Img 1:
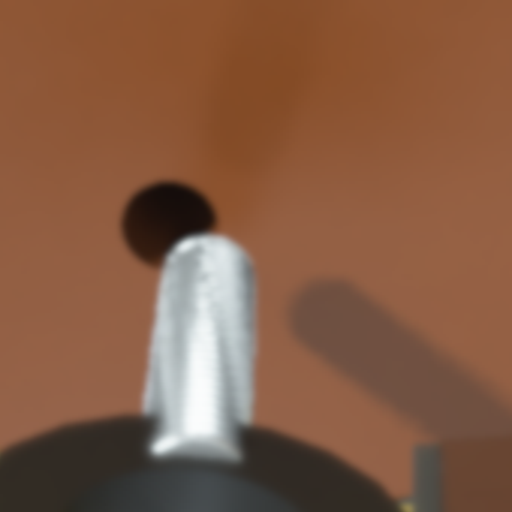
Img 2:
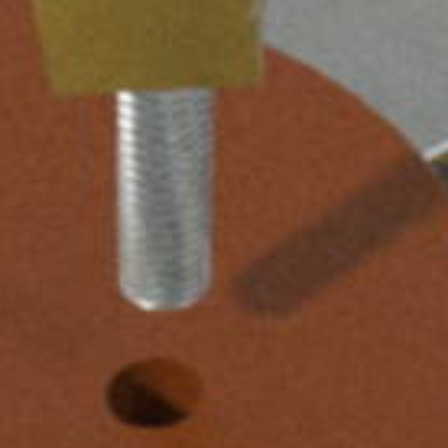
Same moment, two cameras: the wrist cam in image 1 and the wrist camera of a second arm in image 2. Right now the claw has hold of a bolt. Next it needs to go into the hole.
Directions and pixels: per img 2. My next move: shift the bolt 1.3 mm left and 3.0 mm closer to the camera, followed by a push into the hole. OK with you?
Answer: No. Tilt the bolt's rear end 4° left, pivoting on its tip. Then make that move, and push it straight in.
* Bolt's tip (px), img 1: (209, 276)
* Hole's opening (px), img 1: (169, 226)
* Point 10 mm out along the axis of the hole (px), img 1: (154, 285)
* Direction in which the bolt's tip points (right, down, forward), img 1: [-0.08, -0.37, 0.93]
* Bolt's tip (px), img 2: (164, 283)
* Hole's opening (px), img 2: (154, 392)
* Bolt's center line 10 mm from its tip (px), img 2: (165, 162)
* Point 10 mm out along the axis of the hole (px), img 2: (144, 282)
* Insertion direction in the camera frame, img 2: [-0.01, 0.76, 0.65]
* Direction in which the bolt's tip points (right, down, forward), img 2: [-0.07, 0.78, 0.62]
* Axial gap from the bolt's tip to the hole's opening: 7.0 mm
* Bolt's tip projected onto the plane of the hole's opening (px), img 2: (170, 359)
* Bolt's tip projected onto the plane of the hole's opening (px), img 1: (217, 235)
